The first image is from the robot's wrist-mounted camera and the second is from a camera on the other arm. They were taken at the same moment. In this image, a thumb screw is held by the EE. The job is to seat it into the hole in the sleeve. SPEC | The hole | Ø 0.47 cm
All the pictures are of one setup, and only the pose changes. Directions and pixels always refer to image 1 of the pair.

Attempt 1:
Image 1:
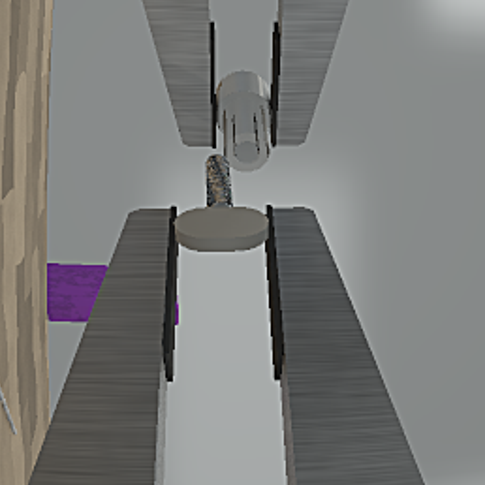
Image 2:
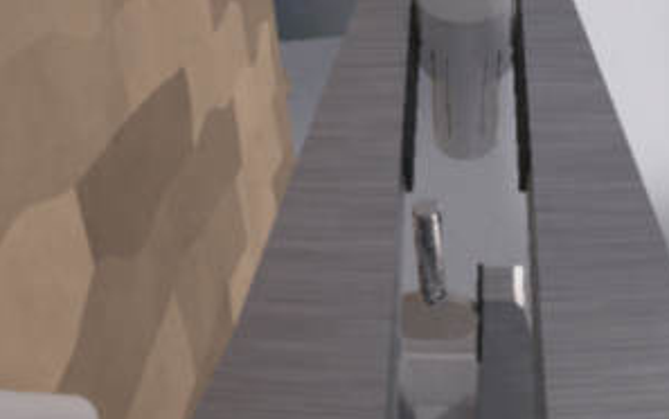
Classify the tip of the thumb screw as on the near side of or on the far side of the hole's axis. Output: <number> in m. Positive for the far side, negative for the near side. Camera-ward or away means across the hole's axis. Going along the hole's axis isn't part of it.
-0.0040
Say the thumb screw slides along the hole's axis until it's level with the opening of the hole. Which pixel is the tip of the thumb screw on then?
x=217, y=135

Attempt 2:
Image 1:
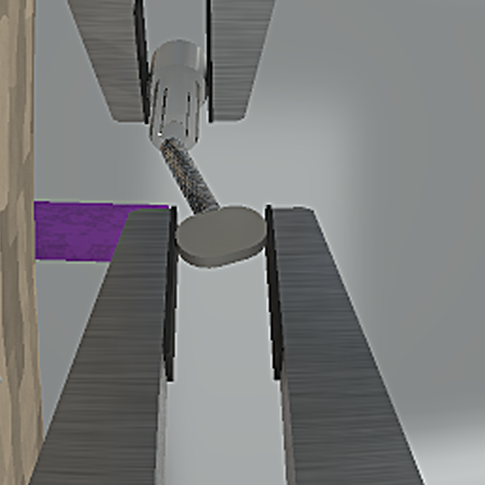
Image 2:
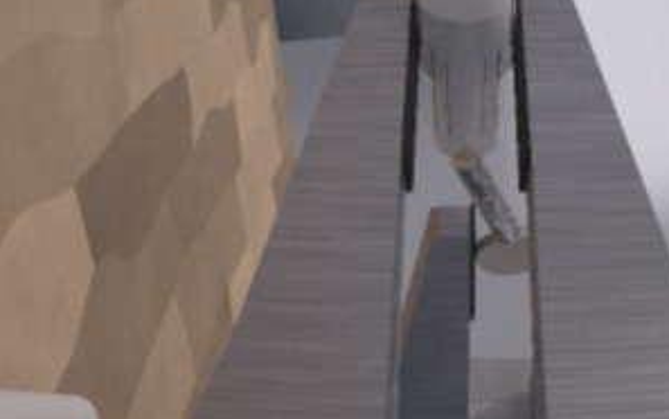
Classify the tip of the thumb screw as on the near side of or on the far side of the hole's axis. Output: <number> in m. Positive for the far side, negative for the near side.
-0.0001
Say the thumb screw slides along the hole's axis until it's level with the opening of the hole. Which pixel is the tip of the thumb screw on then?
x=172, y=133

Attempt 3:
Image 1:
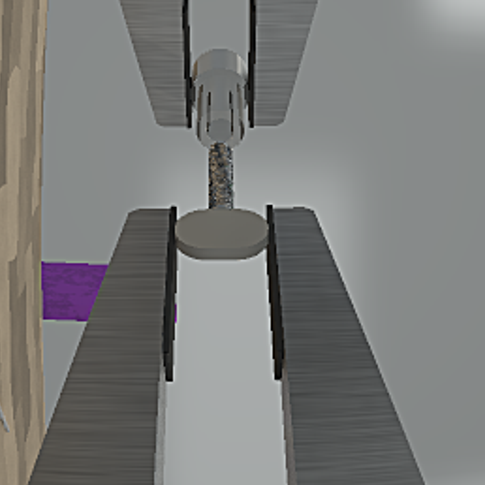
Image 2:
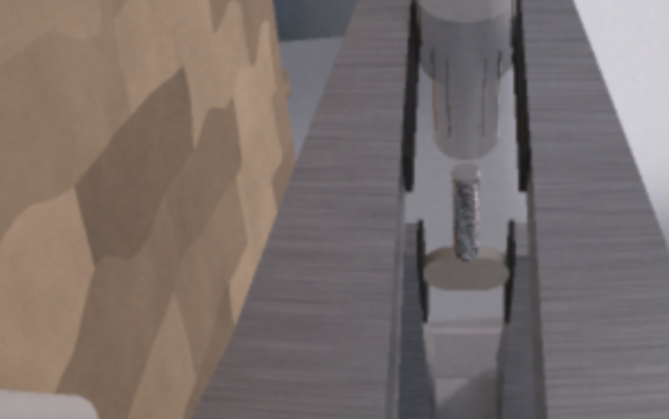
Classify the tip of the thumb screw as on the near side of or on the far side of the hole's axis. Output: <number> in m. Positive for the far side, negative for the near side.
0.0000
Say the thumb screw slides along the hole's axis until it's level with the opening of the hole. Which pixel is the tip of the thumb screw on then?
x=220, y=130

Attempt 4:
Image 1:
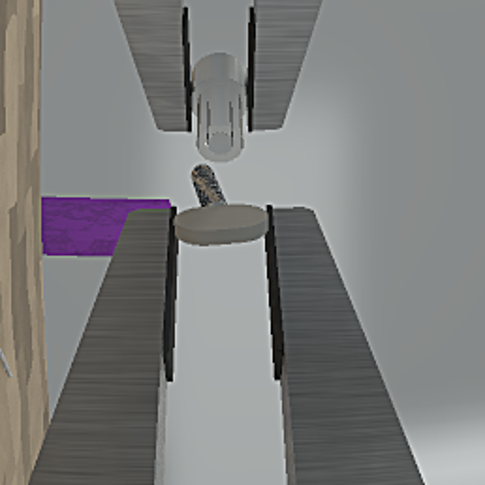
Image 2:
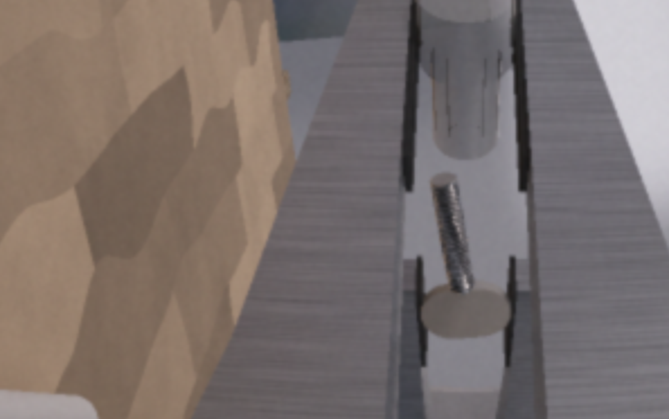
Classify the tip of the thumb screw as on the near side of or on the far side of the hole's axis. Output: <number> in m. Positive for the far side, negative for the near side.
0.0002
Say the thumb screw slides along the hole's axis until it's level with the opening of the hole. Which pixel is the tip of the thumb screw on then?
x=202, y=145

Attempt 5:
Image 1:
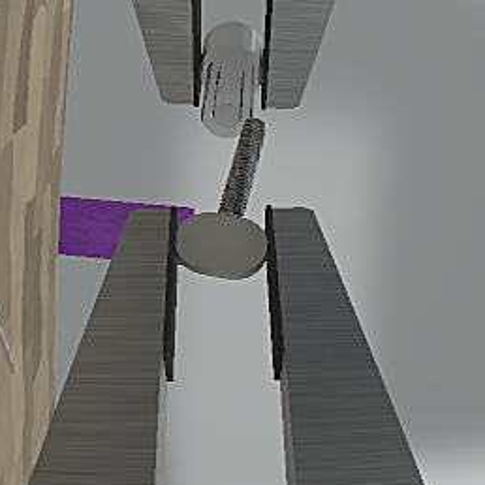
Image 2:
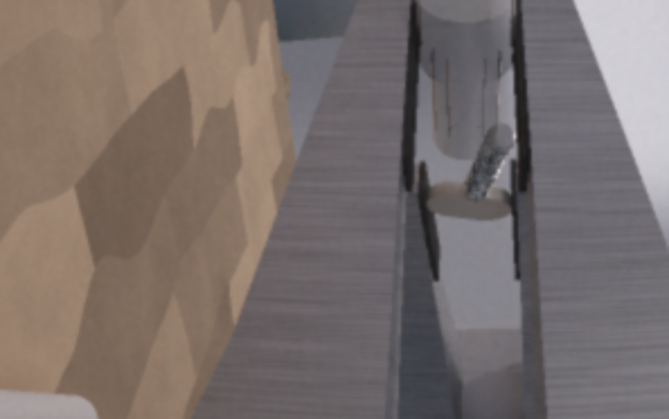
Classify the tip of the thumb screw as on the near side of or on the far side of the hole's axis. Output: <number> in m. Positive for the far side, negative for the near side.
0.0008
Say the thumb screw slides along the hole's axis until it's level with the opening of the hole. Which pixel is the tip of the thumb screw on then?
x=255, y=122
